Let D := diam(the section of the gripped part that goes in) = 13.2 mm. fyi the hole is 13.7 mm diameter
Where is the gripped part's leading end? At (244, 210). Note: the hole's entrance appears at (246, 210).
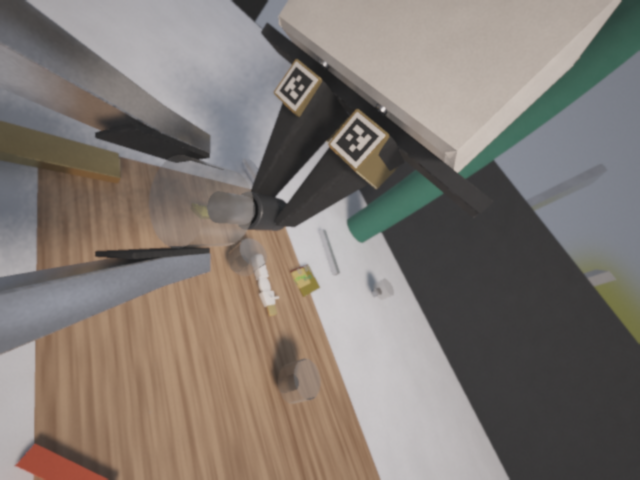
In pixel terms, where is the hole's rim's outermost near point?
(258, 212)
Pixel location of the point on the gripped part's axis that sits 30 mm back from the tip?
(186, 203)
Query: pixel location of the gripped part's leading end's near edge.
(254, 211)
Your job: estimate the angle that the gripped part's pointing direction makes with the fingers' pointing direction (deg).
6.7°
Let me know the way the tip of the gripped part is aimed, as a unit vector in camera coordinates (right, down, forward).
[0.48, 0.00, 0.88]
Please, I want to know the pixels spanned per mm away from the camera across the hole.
1.6
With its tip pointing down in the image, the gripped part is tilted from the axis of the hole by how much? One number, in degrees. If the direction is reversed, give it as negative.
0.0
